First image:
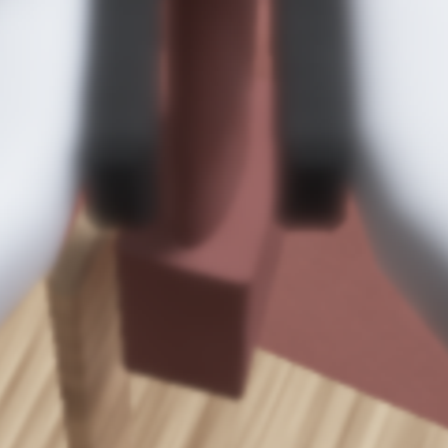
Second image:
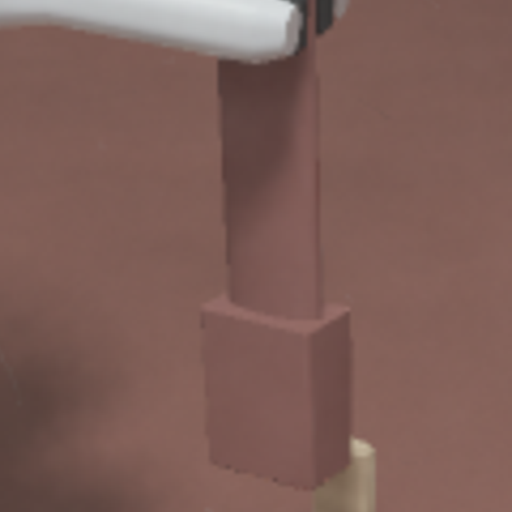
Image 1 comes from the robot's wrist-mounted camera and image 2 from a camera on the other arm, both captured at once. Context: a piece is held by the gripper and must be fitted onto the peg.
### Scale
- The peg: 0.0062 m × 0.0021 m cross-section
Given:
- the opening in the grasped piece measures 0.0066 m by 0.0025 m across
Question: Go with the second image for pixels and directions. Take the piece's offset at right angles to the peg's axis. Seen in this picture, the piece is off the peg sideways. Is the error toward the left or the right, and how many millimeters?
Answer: Toward the left, 5.3 mm
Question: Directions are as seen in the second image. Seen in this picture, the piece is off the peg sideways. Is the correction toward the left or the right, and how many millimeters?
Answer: Toward the right, 5.3 mm
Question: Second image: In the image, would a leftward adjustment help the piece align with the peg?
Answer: No
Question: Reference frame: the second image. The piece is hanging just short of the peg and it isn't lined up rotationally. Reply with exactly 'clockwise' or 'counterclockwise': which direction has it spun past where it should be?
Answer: counterclockwise
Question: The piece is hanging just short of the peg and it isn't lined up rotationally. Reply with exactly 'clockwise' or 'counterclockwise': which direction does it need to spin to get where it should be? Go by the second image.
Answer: clockwise
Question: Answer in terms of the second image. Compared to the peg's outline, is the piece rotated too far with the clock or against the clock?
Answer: against
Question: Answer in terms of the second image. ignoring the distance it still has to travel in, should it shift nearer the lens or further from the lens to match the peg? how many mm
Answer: further from the lens, 5.3 mm
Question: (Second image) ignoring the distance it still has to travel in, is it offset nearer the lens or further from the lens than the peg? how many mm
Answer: nearer the lens, 5.3 mm
